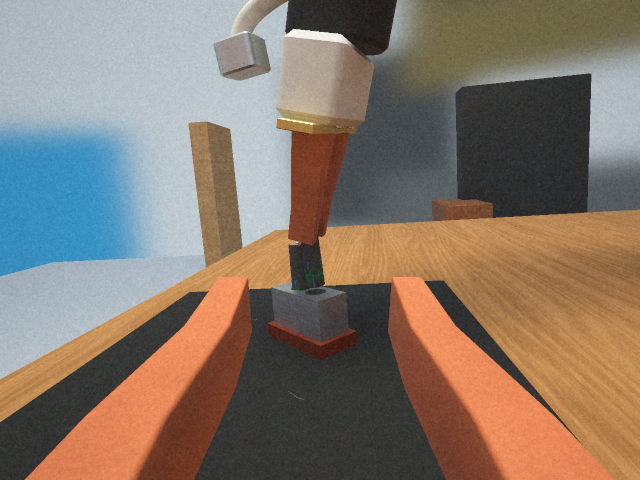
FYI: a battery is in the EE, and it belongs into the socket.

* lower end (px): (316, 285)
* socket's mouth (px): (315, 291)
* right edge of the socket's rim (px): (325, 291)
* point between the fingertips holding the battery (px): (307, 236)
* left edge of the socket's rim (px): (305, 292)
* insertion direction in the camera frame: [0.07, 0.99, 0.15]
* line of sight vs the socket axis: 74°
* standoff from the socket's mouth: 5.1 mm
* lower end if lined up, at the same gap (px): (315, 285)
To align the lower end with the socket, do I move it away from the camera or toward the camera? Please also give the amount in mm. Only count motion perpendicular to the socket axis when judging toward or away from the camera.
Unclear from this view: somewhere between 7.0 mm toward and 5.0 mm away. I'd look again from closer, or from another side.
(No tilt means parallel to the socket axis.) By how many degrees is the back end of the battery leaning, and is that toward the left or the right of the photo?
4°, toward the left.
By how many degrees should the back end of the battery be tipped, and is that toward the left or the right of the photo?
4°, toward the right.
